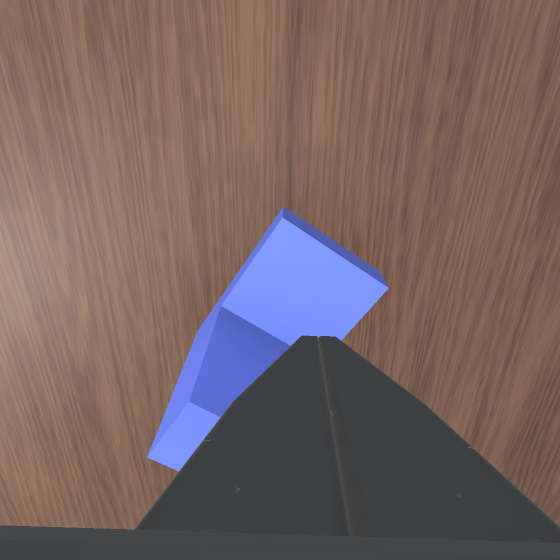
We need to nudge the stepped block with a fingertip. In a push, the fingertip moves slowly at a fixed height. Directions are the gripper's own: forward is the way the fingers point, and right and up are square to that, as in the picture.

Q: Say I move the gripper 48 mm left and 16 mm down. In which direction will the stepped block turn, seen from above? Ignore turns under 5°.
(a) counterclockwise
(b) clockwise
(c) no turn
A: a
